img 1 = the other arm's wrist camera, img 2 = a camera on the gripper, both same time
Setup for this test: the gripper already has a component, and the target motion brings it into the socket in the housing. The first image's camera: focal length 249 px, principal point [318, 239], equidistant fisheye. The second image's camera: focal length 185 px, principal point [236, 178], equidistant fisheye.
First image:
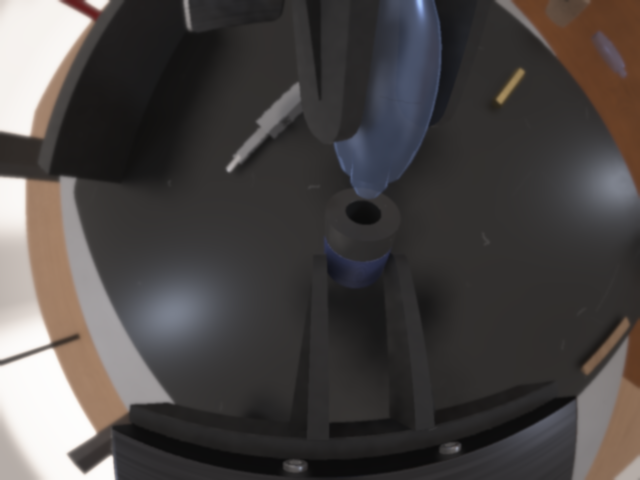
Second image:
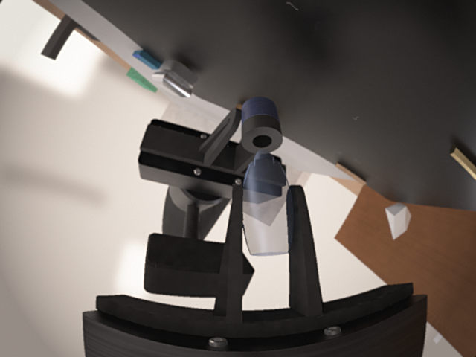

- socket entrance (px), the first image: [363, 211]
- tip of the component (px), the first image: [367, 191]
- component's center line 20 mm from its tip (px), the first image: [378, 117]
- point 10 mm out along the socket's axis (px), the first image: [368, 182]
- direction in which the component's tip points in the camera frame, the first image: [0.00, 0.64, 0.77]
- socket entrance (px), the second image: [262, 141]
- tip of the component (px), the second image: [263, 153]
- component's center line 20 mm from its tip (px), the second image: [266, 191]
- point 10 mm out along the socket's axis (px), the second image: [263, 158]
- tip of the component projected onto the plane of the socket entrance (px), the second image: [262, 141]
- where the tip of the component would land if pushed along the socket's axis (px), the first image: [363, 211]
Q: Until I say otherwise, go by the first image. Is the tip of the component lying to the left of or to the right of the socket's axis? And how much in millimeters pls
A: 0 mm
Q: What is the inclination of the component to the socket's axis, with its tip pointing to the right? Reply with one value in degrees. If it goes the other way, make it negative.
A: 0
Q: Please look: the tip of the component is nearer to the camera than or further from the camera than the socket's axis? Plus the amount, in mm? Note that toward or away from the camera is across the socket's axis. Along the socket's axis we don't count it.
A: 0 mm
